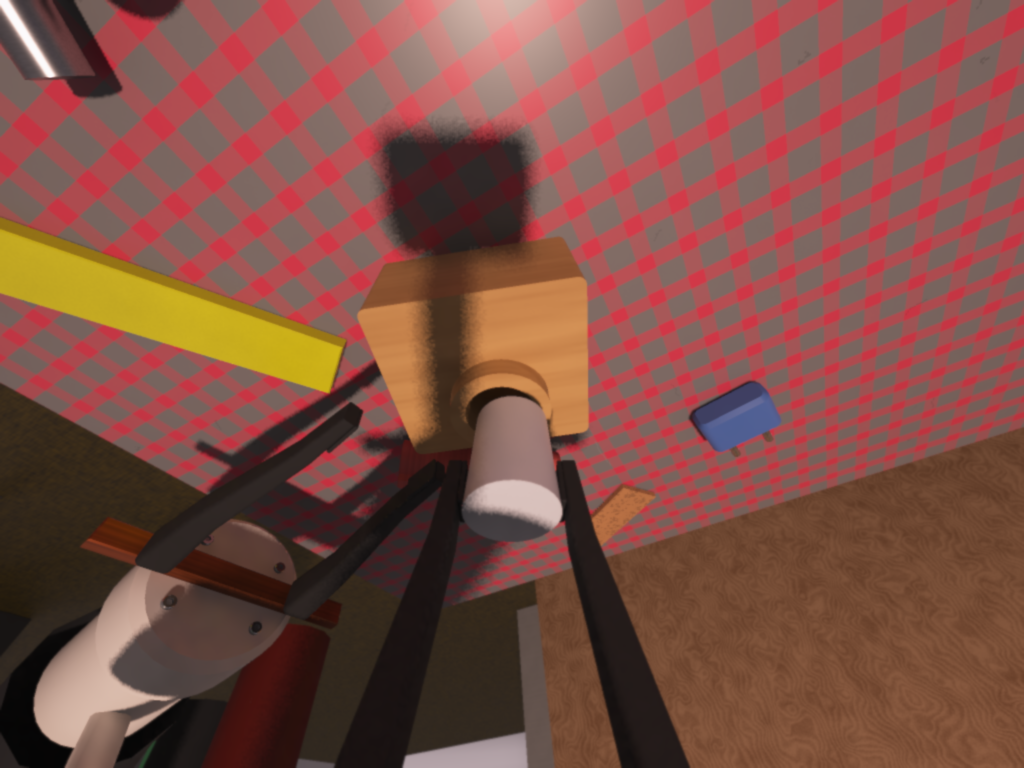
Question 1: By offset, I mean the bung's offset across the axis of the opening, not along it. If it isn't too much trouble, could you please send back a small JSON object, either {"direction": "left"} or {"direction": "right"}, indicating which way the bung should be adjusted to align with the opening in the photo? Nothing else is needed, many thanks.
{"direction": "left"}
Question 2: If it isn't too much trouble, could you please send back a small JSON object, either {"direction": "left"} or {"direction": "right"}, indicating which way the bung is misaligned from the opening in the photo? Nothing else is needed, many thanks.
{"direction": "right"}
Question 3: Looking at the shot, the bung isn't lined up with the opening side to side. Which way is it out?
Right
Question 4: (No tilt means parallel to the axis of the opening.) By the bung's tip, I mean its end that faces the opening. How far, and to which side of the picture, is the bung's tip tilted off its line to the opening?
3° to the right
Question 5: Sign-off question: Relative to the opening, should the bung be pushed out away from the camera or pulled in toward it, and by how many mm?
Out away from the camera, 1 mm
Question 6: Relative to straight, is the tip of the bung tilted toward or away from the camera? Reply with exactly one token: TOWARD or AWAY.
AWAY
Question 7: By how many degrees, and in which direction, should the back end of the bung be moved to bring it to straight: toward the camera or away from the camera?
3°, away from the camera
